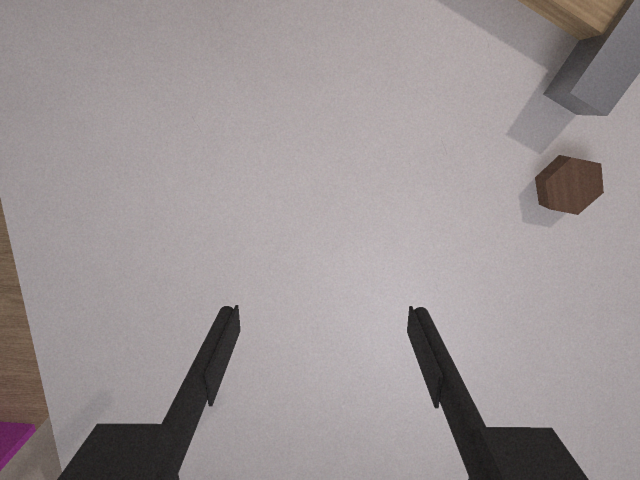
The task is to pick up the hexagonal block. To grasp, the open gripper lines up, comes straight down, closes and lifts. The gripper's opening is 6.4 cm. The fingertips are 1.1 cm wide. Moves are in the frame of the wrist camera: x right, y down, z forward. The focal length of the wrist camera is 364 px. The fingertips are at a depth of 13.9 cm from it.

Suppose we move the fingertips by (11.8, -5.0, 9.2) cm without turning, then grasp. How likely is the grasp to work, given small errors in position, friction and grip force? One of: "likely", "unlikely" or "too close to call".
unlikely

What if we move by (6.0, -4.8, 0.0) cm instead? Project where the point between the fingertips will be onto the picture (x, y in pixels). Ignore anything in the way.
(482, 192)

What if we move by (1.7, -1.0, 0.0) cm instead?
(367, 292)

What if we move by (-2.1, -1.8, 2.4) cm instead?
(276, 265)

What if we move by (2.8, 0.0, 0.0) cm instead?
(397, 318)

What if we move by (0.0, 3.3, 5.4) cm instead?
(322, 357)

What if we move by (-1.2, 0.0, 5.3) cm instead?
(300, 296)

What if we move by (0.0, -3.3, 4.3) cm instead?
(322, 233)

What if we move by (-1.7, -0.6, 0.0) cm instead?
(278, 302)
